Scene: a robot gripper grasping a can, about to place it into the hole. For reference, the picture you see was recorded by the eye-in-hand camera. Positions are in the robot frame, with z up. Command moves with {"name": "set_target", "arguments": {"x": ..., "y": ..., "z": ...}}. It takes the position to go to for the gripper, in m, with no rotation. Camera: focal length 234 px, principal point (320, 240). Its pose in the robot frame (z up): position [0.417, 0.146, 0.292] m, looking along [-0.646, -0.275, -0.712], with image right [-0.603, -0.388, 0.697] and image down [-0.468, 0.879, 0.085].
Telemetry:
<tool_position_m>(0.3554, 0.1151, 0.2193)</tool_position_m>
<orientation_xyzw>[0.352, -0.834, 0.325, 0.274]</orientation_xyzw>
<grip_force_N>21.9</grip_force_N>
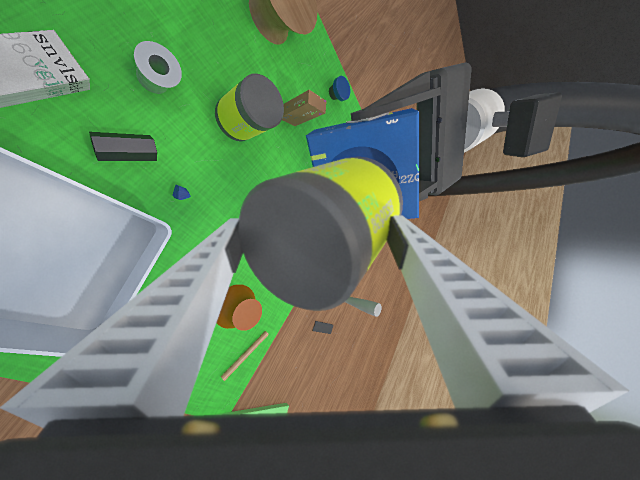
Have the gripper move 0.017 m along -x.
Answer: {"name": "set_target", "arguments": {"x": 0.3384, "y": 0.1151, "z": 0.2193}}
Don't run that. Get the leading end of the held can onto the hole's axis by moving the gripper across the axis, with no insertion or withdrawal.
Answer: {"name": "set_target", "arguments": {"x": 0.3531, "y": 0.1170, "z": 0.2183}}
